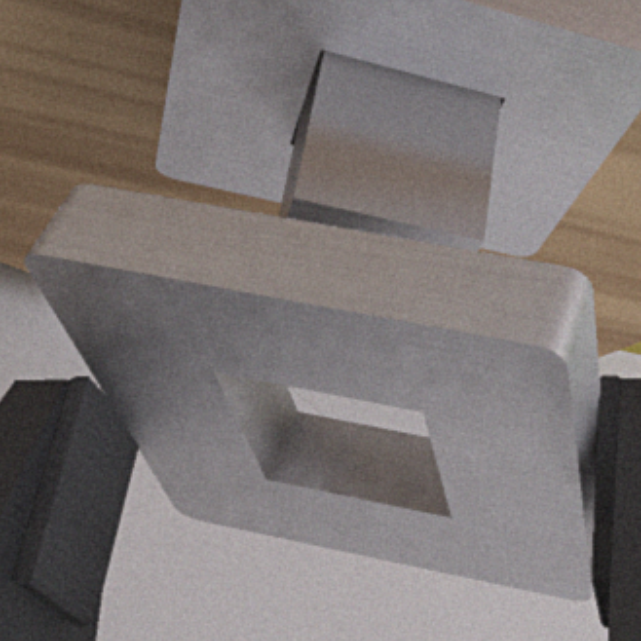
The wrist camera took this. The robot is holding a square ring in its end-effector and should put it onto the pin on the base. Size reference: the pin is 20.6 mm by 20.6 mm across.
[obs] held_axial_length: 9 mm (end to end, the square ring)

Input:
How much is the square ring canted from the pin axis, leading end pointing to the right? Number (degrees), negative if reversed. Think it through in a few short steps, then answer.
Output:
Leading end at [369, 376]
10 mm back along its center line: [334, 457]
If it were straight, that would be at [355, 466]
The difference has a component of 21.8 px to the left
At about 9.94 px/mm, that's 21.8 / 9.94 = 2.2 mm
Its tail end leans asin(2.2 / 10) = 13° that way, so its leading end points to the right
Answer: 13
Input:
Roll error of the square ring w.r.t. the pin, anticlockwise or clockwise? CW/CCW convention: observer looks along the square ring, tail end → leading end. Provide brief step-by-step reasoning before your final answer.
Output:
Across its leading end, its midline runs from [149, 334] to [603, 421]
Matched to the pin, that would run from [137, 278] to [586, 468]
So it's rolled about 25° anticlockwise
Answer: anticlockwise
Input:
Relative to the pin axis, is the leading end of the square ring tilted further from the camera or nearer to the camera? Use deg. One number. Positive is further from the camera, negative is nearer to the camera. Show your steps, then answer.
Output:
If it were straight, the square ring would be seen about 68° from end-on
It's seen about 62° from end-on
Its tail end leans 68 - 62 = 6° nearer to the camera, so its leading end points further from the camera
Answer: 6
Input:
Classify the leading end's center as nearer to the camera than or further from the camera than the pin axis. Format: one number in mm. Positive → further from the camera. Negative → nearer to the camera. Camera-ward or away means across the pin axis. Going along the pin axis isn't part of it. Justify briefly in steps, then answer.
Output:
Leading end at [369, 376], pin at [370, 260]
Gap along the axis ≈ 14.2 mm
Pushed straight on, it lands at [388, 260]
Its miss has a component of 3.3 px nearer to the camera
Scale that way ≈ 4.03 px/mm
Offset = 3.3 / 4.03 = 0.8 mm
Answer: -0.8
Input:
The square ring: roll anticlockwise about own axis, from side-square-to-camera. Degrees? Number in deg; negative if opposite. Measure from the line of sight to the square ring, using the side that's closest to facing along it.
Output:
22
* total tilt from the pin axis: 14°
